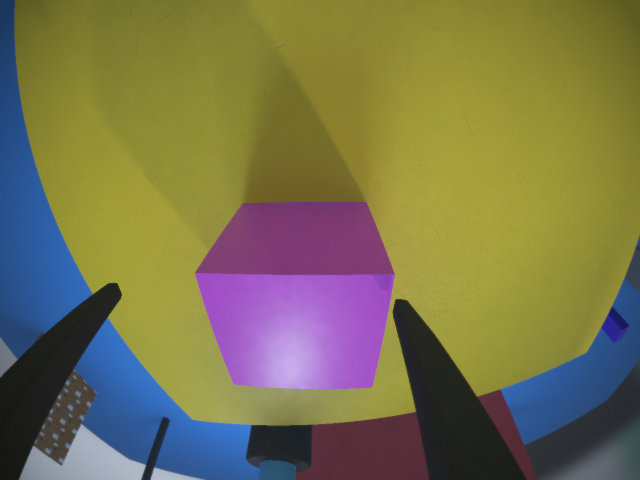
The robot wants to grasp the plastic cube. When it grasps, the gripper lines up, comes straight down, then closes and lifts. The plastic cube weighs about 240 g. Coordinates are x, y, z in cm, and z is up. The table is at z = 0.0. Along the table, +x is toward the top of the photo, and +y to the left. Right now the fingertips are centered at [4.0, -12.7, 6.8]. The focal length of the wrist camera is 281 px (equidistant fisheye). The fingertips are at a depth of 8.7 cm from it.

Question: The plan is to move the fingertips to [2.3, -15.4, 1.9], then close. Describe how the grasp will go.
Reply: It's held firmly, and lifts cleanly.

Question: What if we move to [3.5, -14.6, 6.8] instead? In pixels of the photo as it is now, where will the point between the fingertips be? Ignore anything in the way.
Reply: [297, 314]
